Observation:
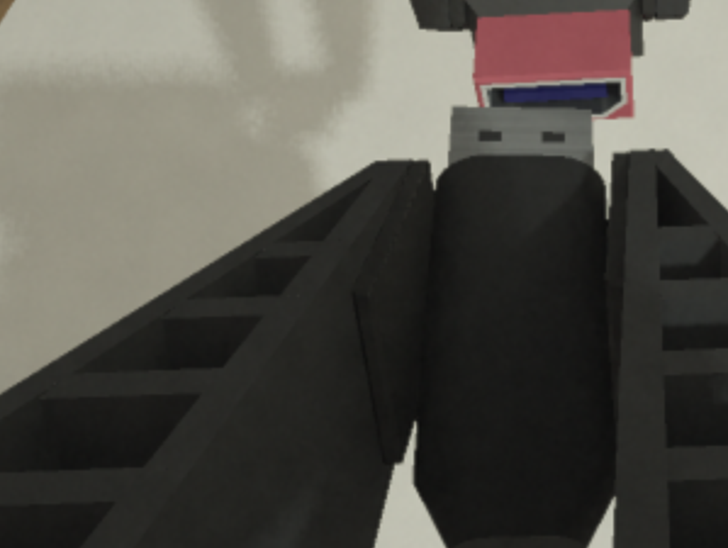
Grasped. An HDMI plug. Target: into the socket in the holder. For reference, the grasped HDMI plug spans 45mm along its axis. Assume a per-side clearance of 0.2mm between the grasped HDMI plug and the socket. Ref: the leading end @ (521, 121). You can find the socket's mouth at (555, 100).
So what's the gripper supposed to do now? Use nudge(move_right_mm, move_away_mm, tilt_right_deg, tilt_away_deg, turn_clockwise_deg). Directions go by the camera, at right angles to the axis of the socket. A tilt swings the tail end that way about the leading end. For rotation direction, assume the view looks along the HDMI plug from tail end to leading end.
nudge(3.5, 3.1, -1, 1, -8)
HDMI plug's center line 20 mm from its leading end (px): (520, 279)
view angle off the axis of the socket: 45°
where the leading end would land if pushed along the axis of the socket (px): (523, 78)
